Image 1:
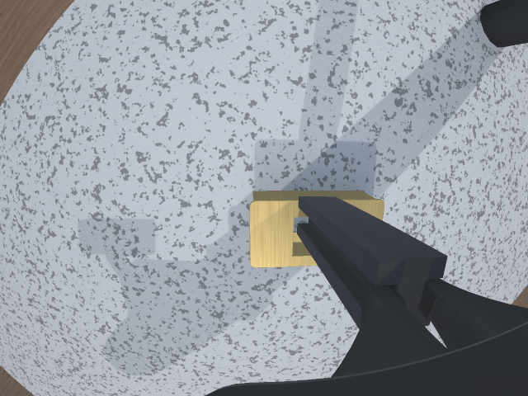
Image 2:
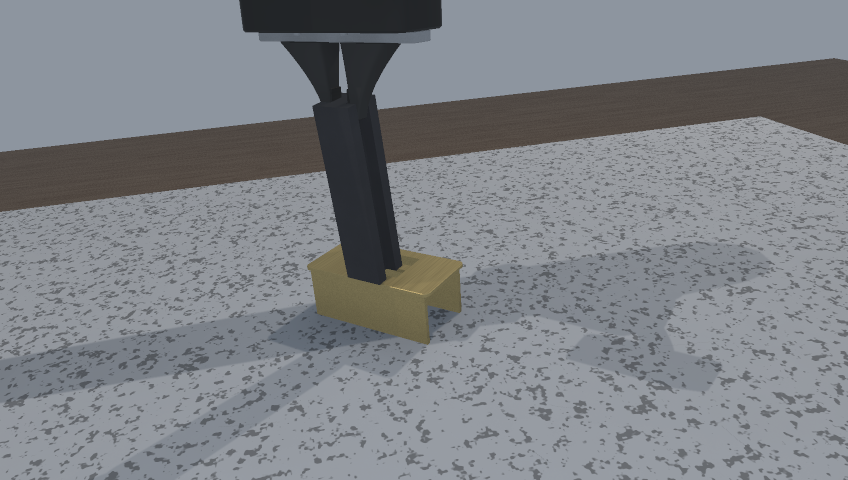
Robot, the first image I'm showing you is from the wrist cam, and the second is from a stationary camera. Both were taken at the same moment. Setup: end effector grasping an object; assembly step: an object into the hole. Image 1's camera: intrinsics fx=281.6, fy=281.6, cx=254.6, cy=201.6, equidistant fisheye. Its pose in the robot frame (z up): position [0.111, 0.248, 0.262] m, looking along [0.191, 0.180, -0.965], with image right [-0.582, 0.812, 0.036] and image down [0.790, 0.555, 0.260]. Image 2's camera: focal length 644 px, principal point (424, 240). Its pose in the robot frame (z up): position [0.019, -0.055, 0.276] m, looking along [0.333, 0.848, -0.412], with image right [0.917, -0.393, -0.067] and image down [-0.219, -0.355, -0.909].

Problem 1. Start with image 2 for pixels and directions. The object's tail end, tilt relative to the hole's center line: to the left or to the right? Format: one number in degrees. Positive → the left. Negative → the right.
4
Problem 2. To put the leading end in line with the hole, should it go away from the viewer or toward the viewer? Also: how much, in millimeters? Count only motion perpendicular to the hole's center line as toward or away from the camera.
away, 13.6 mm
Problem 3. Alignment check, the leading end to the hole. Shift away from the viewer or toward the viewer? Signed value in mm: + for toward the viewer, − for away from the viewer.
-13.6
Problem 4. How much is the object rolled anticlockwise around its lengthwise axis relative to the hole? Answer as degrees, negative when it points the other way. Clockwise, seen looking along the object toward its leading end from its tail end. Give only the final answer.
-1
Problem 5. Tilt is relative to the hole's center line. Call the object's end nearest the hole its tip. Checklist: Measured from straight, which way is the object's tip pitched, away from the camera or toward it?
The tip is pitched 3° away from the camera.
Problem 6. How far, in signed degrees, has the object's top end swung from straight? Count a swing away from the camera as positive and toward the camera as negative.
-3°
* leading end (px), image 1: (316, 215)
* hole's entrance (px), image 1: (313, 236)
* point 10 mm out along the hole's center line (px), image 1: (316, 242)
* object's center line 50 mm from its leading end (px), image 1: (340, 236)
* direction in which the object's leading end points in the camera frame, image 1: [-0.05, -0.18, 0.98]
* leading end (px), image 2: (375, 271)
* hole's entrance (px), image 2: (390, 264)
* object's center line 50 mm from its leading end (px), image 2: (363, 205)
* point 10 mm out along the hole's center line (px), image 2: (388, 251)
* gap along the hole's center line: 2.5 mm
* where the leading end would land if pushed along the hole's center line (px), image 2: (375, 274)
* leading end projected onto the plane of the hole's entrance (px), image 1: (315, 214)
